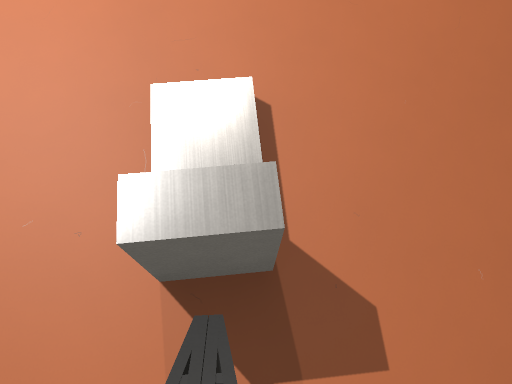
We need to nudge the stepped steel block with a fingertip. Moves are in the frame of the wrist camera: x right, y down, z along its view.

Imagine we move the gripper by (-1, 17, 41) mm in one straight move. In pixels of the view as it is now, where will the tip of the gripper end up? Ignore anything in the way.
(219, 337)

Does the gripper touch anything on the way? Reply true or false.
false
